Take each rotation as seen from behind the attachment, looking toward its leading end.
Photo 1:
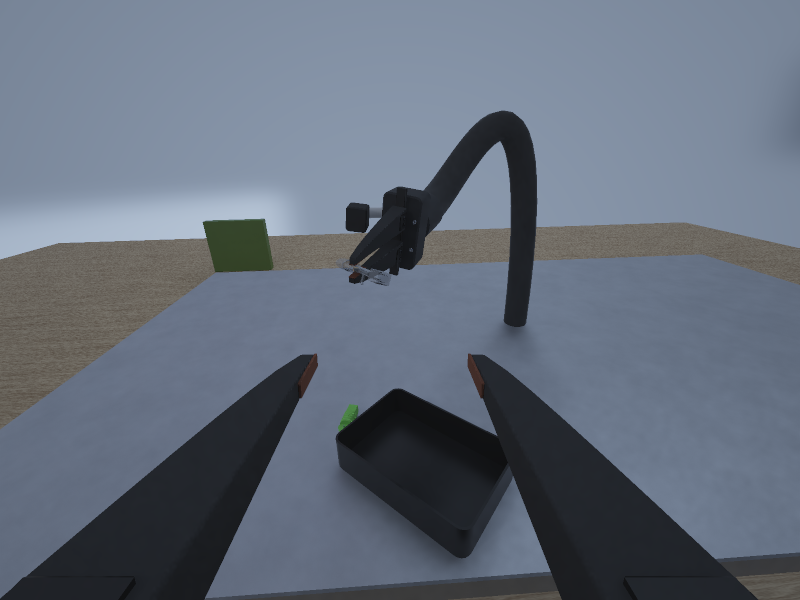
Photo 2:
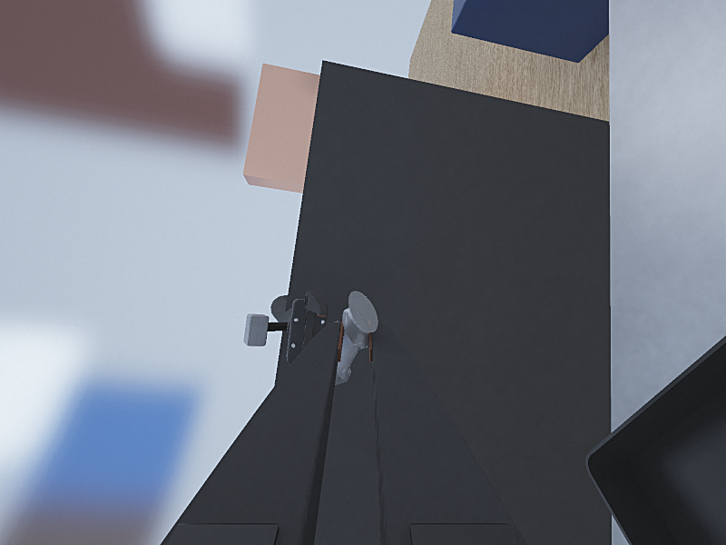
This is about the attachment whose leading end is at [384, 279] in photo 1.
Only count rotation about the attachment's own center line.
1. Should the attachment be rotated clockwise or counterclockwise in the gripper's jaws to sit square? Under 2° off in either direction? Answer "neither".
clockwise
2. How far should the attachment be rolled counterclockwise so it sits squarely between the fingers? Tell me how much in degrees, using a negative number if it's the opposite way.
-22
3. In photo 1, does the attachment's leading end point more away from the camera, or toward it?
toward
